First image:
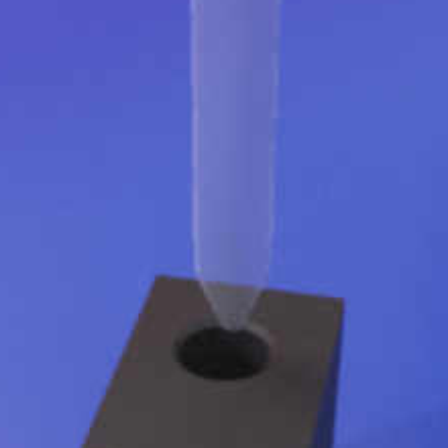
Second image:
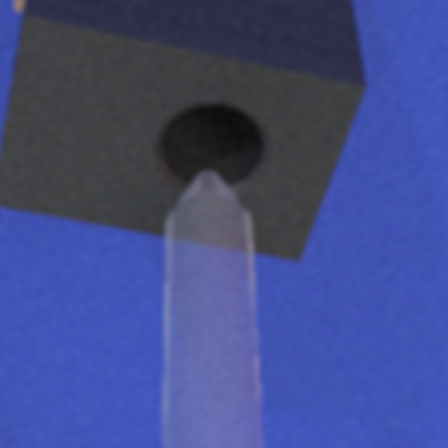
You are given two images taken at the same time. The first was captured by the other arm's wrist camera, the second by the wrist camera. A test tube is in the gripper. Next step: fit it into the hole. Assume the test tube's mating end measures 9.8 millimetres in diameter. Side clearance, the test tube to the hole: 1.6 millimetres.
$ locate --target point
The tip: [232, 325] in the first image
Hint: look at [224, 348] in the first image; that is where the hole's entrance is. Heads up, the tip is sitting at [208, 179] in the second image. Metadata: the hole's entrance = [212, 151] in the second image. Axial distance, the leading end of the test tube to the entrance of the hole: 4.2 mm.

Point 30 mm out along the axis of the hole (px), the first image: [225, 149]
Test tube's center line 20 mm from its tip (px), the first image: [233, 194]
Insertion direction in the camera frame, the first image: [-0.04, 0.70, 0.71]
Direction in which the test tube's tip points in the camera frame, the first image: [-0.04, 0.70, 0.71]
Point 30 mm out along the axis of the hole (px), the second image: [215, 319]
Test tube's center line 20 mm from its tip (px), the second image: [210, 290]
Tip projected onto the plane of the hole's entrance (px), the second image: [207, 158]
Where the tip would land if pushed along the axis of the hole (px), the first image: [231, 350]
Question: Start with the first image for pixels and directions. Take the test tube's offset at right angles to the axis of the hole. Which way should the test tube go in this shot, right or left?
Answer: It should go left.
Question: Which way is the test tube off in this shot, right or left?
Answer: It's off to the right.
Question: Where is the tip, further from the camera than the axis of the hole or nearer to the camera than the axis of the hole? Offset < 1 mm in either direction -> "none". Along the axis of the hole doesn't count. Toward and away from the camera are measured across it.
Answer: none
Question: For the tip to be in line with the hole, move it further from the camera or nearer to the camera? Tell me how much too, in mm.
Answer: 0.5 mm further
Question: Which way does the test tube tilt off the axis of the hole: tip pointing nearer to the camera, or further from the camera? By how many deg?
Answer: 0.1 degrees nearer
